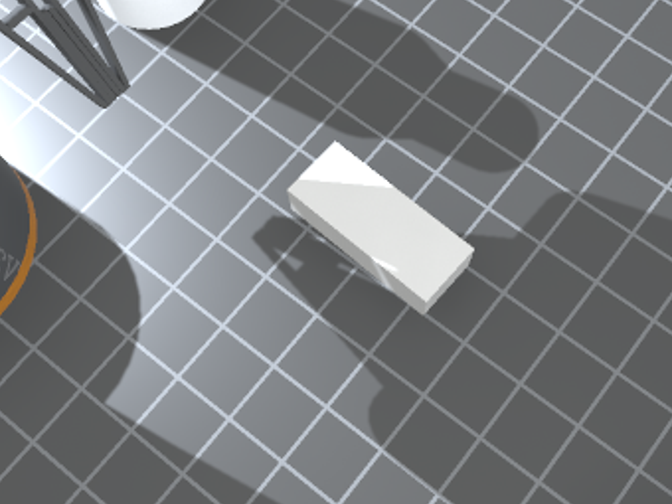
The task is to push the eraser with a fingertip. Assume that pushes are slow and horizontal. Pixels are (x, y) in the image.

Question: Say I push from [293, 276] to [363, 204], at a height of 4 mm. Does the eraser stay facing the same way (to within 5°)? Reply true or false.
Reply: false
